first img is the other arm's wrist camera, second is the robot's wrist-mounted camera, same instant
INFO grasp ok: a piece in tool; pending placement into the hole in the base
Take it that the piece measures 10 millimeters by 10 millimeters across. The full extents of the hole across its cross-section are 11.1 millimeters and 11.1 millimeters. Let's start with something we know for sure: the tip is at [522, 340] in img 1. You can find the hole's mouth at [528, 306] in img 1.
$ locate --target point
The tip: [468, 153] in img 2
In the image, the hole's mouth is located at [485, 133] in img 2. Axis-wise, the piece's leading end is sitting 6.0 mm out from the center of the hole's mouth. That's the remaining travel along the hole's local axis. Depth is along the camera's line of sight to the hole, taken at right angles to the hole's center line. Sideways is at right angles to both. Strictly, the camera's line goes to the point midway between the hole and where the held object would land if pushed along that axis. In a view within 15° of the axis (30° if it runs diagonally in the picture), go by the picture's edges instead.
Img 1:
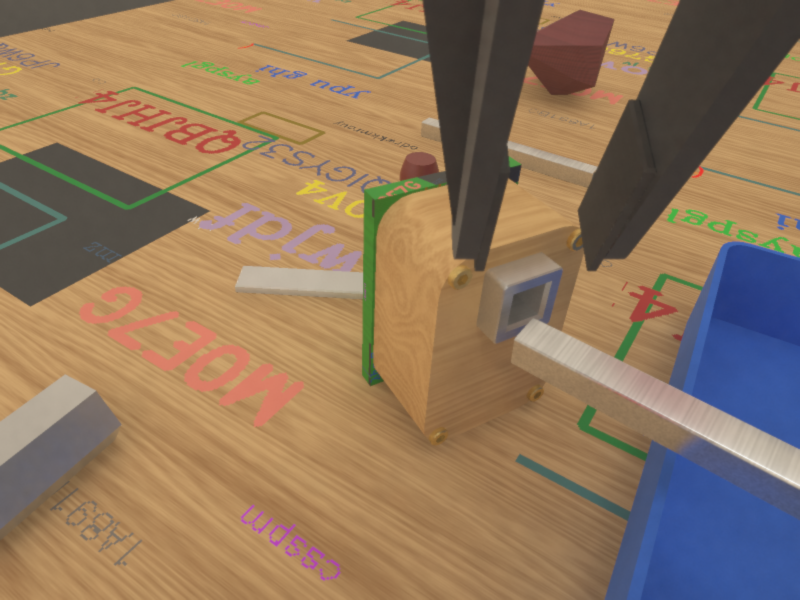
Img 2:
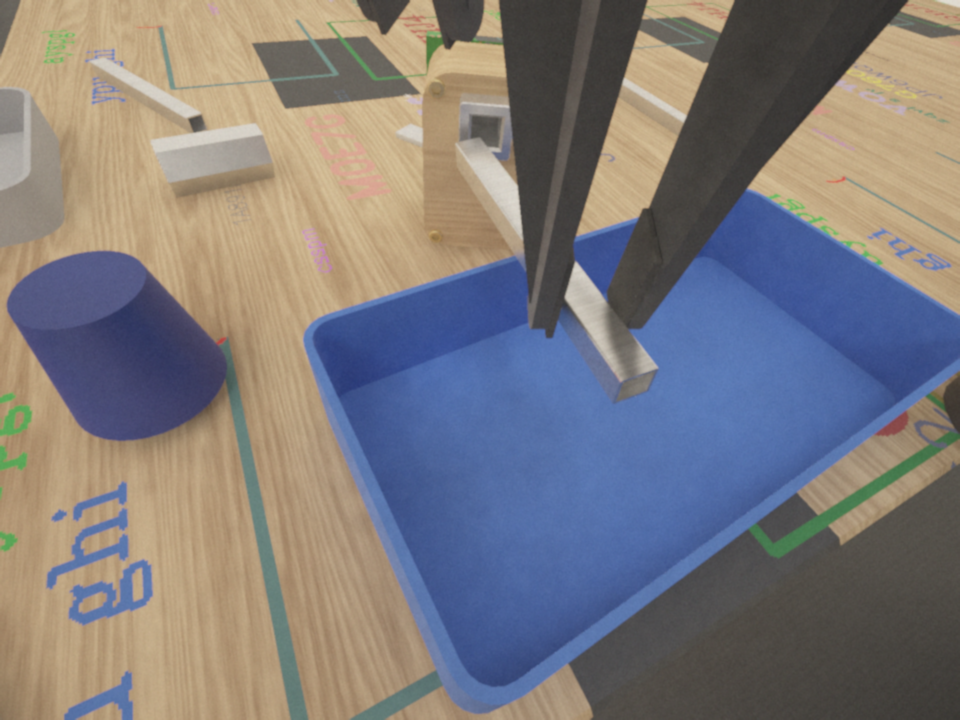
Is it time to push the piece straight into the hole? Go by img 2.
Not yet. Tilt the piece's tail end 21° to the left, pivoting on its tip. Turn it 7° clockwise, as seen from its tail end. Shift the piece 6 mm to the right and 5 mm nearer to the camera. Then push it straight in.
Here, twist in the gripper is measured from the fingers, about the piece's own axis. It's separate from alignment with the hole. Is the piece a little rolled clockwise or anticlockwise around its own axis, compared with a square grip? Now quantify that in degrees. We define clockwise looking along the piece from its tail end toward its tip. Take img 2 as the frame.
anticlockwise, 2°
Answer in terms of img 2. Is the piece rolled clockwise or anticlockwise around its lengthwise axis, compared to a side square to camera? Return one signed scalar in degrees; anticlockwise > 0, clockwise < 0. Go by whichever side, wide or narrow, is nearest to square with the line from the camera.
-30
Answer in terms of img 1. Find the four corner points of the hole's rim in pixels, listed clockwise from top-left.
[516, 296], [548, 285], [540, 316], [509, 328]
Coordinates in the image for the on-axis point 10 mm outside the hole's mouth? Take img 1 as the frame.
[553, 328]
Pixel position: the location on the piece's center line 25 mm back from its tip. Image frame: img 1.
[610, 386]
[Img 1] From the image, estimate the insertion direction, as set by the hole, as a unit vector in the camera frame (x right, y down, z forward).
[-0.50, -0.56, 0.66]
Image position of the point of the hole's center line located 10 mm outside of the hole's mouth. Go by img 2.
[485, 146]
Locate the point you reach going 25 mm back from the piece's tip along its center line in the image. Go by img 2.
[493, 187]
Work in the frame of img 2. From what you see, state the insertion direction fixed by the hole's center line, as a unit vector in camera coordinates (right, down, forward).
[0.00, -0.77, 0.64]
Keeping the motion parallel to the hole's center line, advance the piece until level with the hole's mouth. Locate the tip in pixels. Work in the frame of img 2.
[469, 145]
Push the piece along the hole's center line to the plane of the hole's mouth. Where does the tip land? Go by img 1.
[508, 327]
